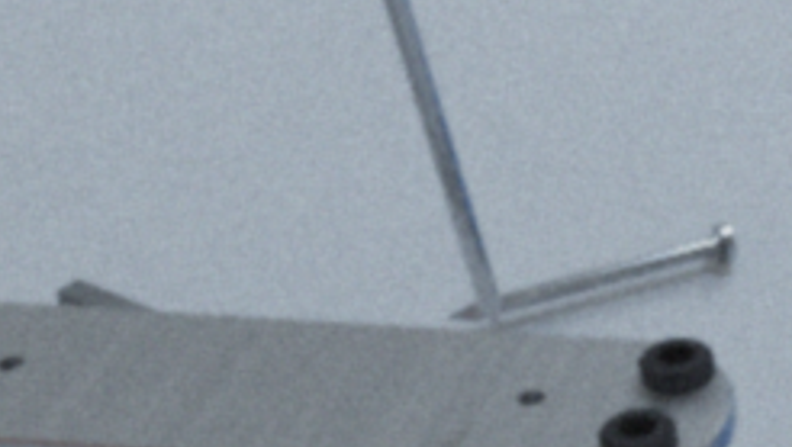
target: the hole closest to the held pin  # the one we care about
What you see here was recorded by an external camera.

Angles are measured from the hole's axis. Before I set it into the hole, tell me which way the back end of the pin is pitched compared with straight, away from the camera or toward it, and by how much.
Toward the camera by 15°

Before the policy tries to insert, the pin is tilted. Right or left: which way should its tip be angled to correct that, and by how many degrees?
Left, 5 degrees

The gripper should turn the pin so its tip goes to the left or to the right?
So the tip goes to the left.

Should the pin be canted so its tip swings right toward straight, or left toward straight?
Left

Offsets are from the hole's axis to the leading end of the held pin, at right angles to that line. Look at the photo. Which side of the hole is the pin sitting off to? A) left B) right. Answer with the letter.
A

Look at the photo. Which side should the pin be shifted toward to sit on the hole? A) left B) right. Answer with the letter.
B
